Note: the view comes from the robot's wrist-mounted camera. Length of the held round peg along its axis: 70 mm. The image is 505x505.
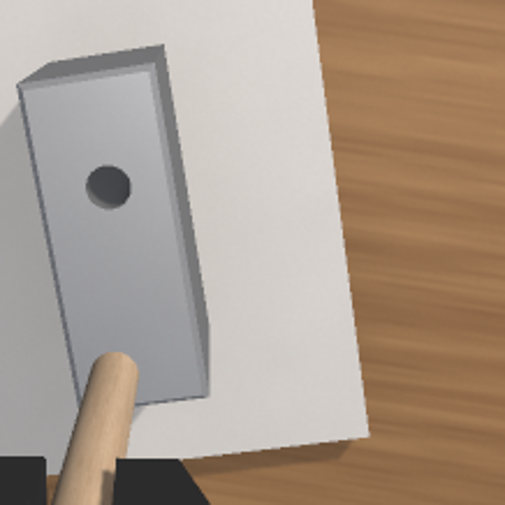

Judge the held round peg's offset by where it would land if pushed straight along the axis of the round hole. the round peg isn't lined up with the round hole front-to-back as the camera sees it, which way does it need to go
forward, toward the camera
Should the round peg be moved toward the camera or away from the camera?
toward the camera
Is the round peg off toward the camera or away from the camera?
away from the camera
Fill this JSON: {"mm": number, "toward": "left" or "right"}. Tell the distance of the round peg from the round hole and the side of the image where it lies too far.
{"mm": 9, "toward": "right"}
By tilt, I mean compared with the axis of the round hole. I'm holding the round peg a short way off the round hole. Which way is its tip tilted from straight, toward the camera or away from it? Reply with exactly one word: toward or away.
away
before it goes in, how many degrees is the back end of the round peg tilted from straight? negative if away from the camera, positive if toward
+3.2°
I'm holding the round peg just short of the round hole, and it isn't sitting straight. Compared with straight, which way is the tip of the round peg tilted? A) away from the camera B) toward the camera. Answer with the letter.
A
